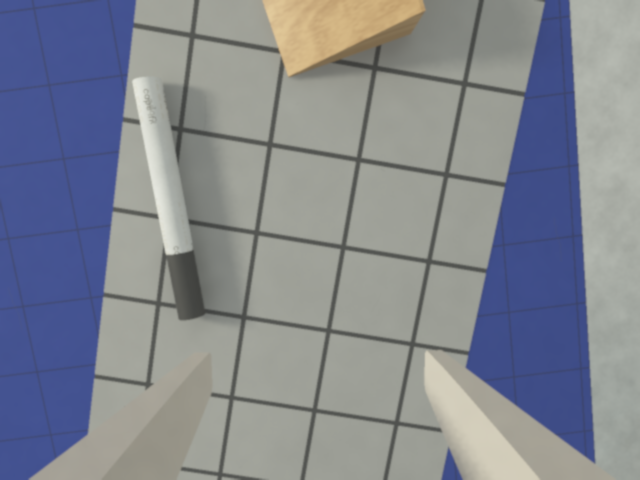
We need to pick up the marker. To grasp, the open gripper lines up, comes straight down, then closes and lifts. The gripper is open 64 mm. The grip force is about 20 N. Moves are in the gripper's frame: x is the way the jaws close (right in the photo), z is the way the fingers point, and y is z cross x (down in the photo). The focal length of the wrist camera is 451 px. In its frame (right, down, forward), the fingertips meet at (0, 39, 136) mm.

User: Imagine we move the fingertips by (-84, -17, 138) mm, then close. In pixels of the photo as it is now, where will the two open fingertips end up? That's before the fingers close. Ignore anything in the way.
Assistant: (123, 249) and (230, 248)

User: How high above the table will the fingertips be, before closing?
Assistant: 8 mm

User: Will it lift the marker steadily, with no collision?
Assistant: Yes.

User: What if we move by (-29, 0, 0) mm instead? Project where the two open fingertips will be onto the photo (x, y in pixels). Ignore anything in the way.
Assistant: (113, 371) and (326, 369)
